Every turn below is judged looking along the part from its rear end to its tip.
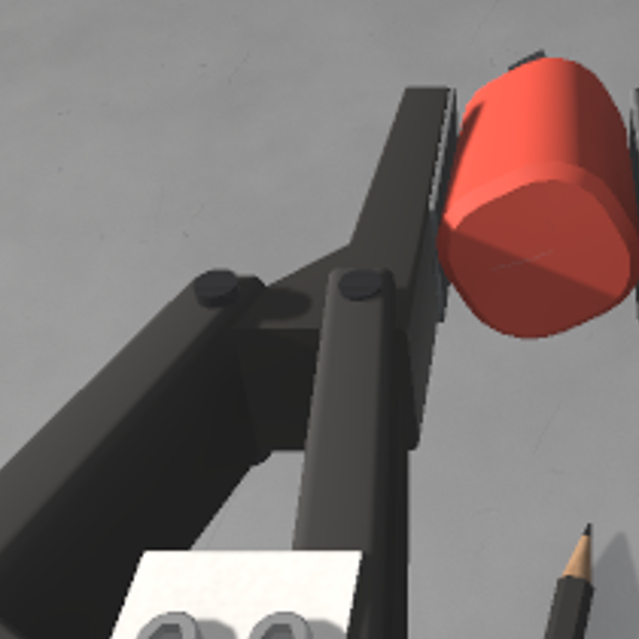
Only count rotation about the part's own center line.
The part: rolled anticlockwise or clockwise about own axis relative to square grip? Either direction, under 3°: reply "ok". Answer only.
anticlockwise
